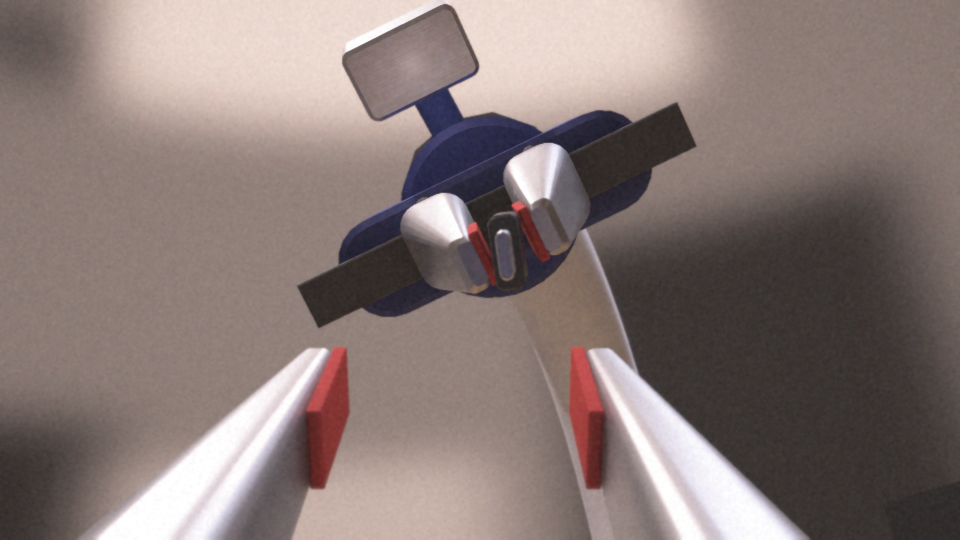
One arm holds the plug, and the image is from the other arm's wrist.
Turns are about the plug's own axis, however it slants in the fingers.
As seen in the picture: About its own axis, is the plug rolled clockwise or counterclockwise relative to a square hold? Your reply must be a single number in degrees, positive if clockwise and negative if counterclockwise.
18

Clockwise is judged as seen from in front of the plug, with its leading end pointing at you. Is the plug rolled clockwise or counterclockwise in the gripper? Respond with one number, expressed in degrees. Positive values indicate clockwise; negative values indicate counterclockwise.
18
